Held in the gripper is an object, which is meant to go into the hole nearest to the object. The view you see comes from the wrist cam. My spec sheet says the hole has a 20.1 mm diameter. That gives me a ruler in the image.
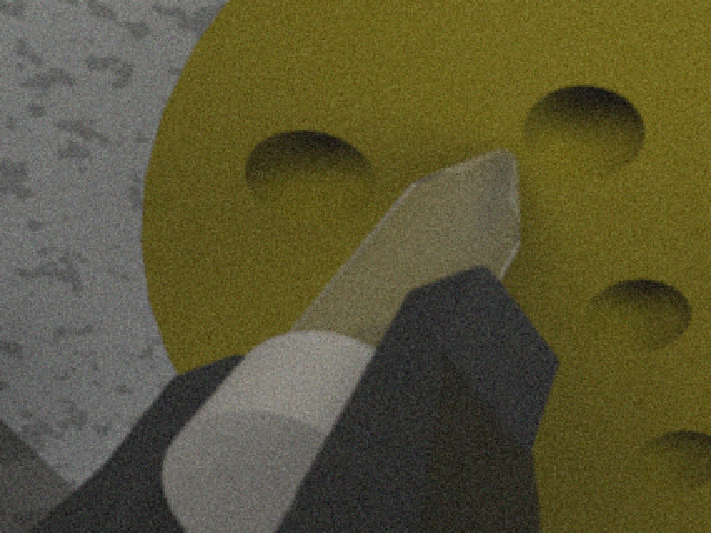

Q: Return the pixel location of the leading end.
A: [503, 160]

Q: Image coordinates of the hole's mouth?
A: [584, 133]

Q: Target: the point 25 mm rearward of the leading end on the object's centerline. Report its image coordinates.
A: [430, 266]

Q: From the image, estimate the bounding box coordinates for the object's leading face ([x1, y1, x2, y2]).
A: [489, 148, 516, 172]

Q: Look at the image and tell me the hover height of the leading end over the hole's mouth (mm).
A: 1.6 mm

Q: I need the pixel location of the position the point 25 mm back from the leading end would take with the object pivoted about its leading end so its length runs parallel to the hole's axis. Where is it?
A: [462, 286]

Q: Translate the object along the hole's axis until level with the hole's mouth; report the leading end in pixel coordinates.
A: [505, 154]

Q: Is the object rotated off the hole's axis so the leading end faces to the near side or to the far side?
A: far side

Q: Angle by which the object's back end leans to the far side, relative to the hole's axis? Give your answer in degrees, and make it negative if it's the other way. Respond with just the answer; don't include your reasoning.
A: -5

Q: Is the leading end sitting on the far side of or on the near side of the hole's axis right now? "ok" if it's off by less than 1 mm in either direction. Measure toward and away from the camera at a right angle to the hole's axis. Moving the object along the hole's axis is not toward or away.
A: far side

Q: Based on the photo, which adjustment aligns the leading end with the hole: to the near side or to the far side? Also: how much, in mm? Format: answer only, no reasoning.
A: near side, 7.3 mm

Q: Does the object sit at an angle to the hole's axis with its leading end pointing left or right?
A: right

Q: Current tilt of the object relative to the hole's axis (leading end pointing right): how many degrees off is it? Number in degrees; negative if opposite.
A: 11

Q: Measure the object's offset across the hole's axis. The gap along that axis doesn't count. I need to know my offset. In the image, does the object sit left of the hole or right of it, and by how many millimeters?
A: Left of it, 11.8 mm

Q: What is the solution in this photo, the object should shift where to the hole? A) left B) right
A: B
